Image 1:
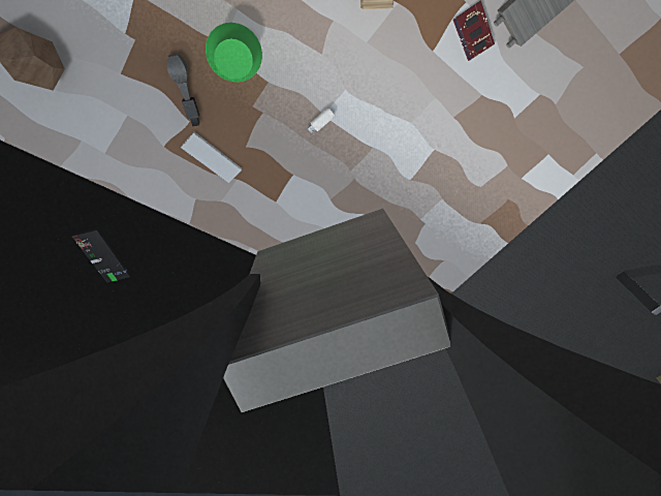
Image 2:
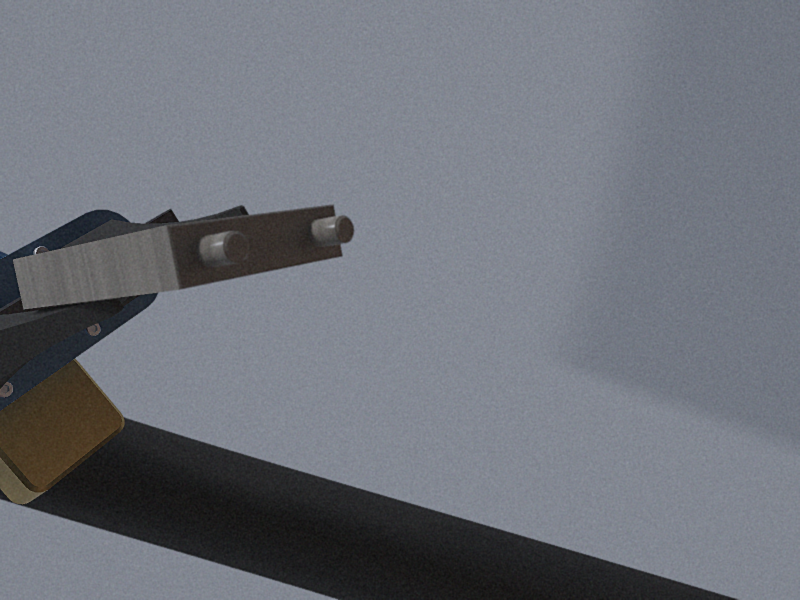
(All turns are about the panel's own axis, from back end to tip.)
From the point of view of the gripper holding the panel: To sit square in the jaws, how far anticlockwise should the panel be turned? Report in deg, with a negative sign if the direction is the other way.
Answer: -20

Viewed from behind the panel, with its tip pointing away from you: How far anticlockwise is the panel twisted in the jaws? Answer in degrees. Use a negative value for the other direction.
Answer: 20

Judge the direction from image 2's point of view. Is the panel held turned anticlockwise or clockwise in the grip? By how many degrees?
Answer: 20° clockwise

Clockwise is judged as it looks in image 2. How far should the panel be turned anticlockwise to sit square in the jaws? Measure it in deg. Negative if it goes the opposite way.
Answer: 20
